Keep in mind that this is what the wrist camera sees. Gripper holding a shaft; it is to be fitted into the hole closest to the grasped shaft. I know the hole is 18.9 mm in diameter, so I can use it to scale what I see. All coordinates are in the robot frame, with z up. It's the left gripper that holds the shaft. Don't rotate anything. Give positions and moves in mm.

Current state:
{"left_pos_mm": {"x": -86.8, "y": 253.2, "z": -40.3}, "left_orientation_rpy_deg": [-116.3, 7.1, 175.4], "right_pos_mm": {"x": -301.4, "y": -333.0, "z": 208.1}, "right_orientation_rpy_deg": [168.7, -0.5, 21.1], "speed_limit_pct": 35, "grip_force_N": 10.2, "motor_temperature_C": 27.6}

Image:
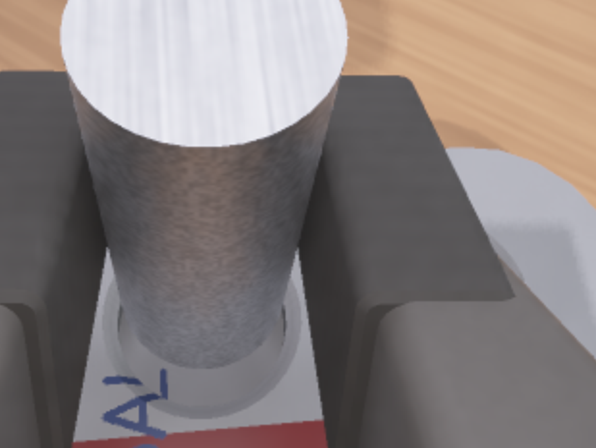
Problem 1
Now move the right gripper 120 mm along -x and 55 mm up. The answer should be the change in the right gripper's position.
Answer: {"x": -120.0, "y": 0.0, "z": 55.0}
